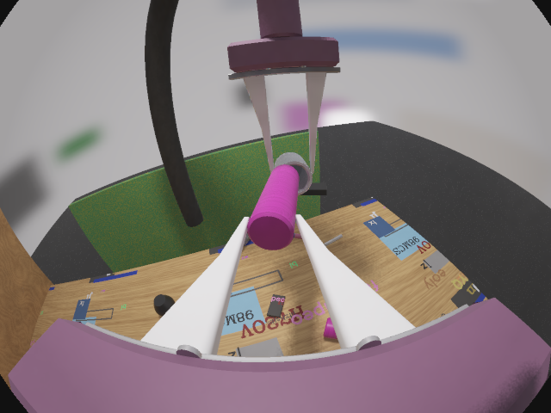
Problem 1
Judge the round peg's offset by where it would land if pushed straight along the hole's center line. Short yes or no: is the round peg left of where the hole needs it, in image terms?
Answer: Yes
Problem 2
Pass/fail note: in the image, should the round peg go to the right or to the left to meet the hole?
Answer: To the right
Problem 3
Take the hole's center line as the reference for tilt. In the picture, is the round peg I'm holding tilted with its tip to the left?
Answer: No
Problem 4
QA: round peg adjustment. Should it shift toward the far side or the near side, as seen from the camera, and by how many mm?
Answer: Far side, 6 mm
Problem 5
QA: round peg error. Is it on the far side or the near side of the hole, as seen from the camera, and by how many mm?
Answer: Near side, 6 mm
